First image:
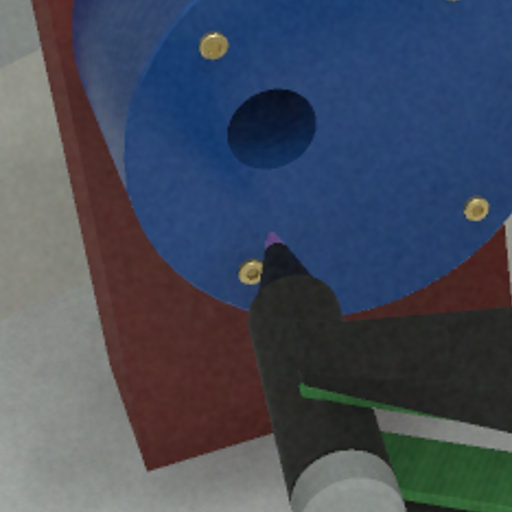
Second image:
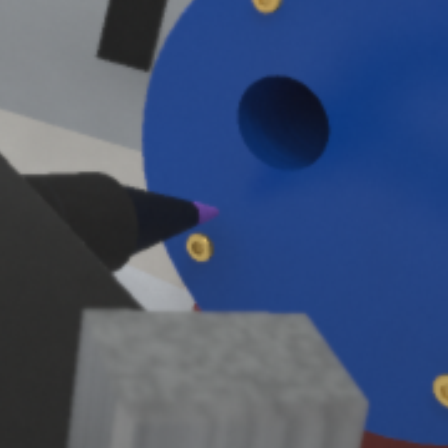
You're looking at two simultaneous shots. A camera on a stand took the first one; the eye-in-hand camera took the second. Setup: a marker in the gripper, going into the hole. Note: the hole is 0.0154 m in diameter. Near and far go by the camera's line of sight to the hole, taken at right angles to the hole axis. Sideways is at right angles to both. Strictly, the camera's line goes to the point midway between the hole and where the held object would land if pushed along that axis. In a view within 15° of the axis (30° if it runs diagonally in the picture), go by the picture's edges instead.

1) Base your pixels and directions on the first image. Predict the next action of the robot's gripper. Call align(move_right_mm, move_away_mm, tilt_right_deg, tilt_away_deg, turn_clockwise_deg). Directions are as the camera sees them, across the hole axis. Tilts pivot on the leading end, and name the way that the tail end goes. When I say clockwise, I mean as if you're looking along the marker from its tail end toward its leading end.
align(8.3, -14.9, 5, 8, 0)
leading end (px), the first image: x=271, y=235
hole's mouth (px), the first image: x=272, y=129
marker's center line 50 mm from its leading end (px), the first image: x=313, y=383
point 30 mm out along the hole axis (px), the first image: x=321, y=219
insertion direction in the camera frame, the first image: [-0.40, -0.43, 0.81]
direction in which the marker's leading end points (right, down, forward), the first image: [-0.28, -0.35, 0.89]
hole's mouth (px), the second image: x=281, y=123
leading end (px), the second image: x=214, y=212
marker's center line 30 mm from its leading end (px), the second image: x=92, y=222
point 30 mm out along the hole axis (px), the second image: x=180, y=156
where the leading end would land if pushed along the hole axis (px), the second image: x=233, y=203
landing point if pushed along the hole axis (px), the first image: x=262, y=217

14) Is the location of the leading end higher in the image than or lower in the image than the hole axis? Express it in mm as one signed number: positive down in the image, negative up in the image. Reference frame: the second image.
9.1

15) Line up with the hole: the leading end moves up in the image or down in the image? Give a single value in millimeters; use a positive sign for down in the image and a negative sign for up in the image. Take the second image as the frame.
-9.1
